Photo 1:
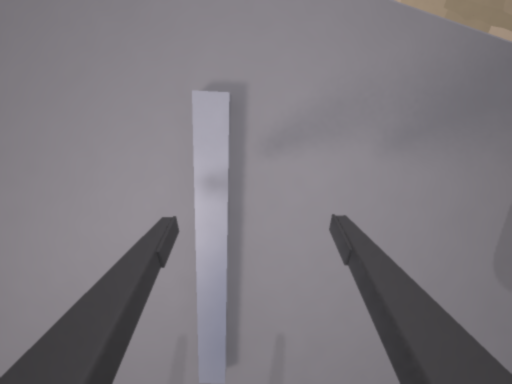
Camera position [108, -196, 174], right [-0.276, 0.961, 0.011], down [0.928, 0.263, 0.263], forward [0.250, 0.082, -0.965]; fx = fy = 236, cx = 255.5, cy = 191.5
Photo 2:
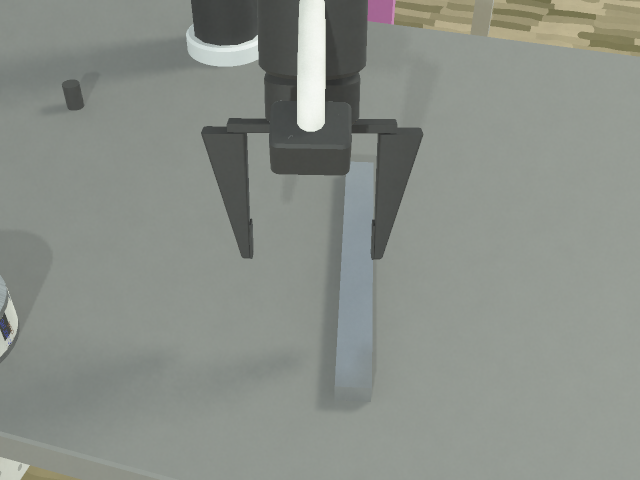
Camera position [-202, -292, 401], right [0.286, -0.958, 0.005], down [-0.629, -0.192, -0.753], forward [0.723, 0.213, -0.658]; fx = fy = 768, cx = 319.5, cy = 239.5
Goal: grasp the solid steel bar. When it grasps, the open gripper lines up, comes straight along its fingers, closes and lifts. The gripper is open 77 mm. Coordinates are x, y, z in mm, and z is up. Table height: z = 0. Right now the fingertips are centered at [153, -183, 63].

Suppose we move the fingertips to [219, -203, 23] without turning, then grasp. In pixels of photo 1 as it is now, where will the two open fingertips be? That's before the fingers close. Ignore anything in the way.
[150, 276] and [255, 274]

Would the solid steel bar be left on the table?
Yes

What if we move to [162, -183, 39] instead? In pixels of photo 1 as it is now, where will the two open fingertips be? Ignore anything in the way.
[187, 221] and [312, 220]

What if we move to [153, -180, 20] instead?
[200, 199] and [313, 198]

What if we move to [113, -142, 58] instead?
[276, 168] and [430, 166]
